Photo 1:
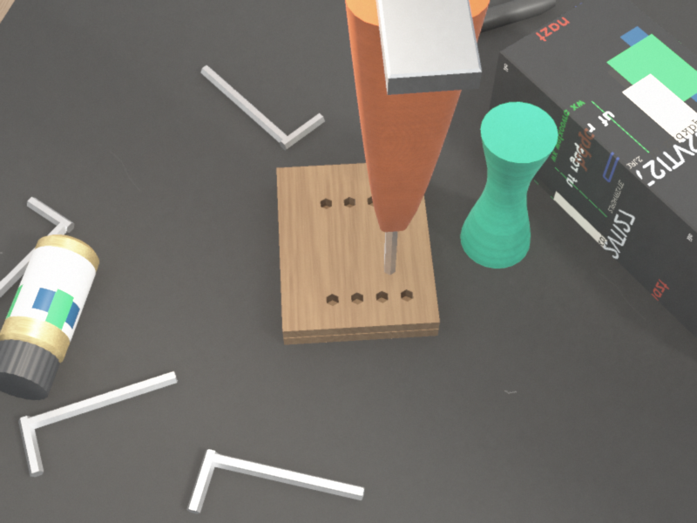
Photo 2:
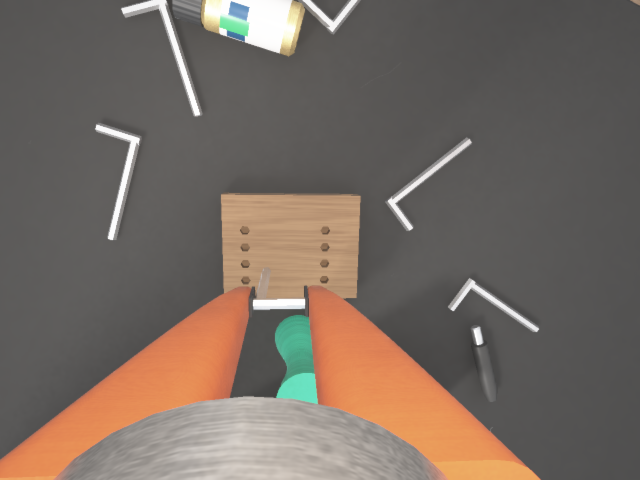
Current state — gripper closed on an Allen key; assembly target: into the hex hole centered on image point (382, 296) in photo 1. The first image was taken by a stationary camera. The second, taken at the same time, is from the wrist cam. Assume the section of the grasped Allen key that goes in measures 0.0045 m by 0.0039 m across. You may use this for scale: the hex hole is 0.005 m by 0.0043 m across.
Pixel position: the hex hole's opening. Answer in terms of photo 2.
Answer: (245, 264)
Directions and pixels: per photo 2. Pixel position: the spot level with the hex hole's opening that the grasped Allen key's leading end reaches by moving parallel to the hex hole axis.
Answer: (266, 270)
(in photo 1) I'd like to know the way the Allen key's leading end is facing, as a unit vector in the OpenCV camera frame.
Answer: [0.01, 0.48, 0.88]
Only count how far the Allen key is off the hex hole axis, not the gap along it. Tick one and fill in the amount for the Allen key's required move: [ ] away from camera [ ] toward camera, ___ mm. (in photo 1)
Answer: Toward camera, 11.1 mm
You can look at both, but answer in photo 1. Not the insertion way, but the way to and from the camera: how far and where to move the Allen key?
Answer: 11.1 mm closer to the camera
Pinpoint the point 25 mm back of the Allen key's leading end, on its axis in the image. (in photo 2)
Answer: (263, 284)
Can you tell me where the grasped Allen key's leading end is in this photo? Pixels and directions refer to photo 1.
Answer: (389, 269)
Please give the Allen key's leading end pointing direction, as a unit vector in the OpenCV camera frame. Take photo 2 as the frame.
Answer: [-0.06, -0.20, 0.98]
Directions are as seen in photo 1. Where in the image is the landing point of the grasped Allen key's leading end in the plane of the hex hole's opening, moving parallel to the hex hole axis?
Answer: (389, 270)
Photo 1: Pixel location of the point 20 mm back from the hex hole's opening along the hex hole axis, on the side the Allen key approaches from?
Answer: (383, 268)
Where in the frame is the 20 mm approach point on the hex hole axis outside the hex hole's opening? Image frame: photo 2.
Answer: (242, 274)
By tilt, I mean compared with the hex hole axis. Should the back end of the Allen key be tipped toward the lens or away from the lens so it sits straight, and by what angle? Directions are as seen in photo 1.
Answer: Away from the lens, 2°
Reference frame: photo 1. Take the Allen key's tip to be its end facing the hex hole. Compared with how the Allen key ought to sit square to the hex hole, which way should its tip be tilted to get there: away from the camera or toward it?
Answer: Toward it
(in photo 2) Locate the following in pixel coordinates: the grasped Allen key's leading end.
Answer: (266, 270)
